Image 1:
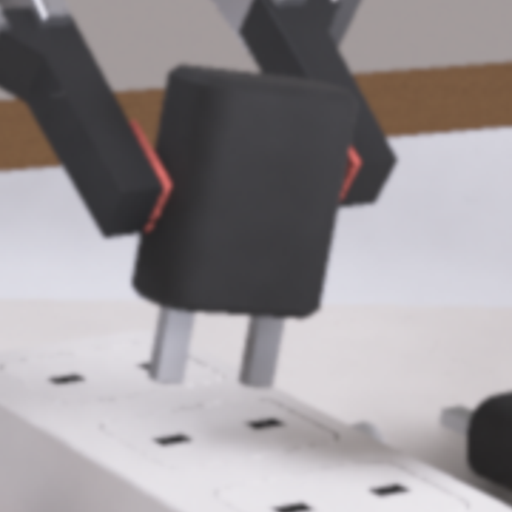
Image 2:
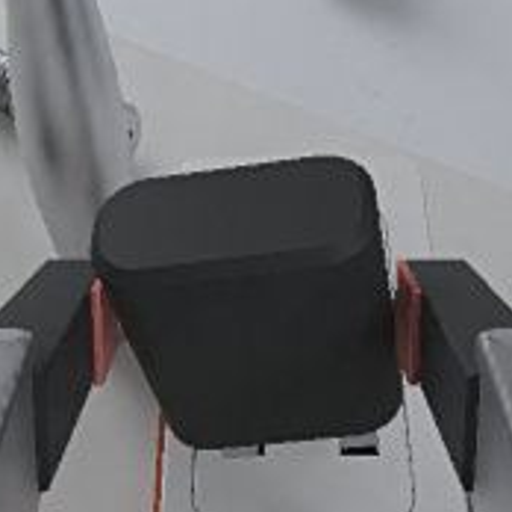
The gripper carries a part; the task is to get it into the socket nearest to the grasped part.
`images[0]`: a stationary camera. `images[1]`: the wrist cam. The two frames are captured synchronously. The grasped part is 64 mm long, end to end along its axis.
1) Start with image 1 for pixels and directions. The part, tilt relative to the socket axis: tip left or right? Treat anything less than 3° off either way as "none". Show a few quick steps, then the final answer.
Tip at (210, 383)
50 mm back along its center line: (253, 145)
If it were straight, that would be at (215, 146)
The difference has a component of 37.8 px right
At about 4.93 px/mm, that's 37.8 / 4.93 = 7.7 mm
Its top leans asin(7.7 / 50) = 9° that way, so its tip points left
Final answer: Left

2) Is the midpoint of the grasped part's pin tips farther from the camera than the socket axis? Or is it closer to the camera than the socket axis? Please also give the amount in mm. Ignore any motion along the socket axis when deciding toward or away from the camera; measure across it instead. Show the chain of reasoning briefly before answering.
Image 1: tip at (210, 383), socket at (219, 431)
Image 2: tip at (299, 443), socket at (301, 443)
Let g be the gap along the axis, d the offset away from image 1's camera, and s the offset to the right in image 1
s ≈ -2.0 mm
In image 1 it looks 9.7 mm out along the axis: 0.95 g + 0.32 d = 9.7
In image 2 it looks 0.0 mm out along the axis: 0.51 g - 0.77 d + 0.38 s = 0.0
Solving: g = 8.6 mm, d = 4.7 mm
Final answer: Farther, 4.7 mm

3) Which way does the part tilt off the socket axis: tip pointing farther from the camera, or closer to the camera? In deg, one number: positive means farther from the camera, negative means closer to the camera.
-6
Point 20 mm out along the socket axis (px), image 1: (221, 337)
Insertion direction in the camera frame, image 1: [-0.03, 0.98, 0.19]
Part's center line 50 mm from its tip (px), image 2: (248, 274)
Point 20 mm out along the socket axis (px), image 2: (305, 385)
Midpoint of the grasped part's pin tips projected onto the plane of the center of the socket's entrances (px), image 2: (298, 467)
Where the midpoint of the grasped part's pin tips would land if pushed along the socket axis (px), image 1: (209, 424)

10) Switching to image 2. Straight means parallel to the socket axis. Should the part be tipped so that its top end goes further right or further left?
right

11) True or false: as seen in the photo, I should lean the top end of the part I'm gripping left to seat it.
False
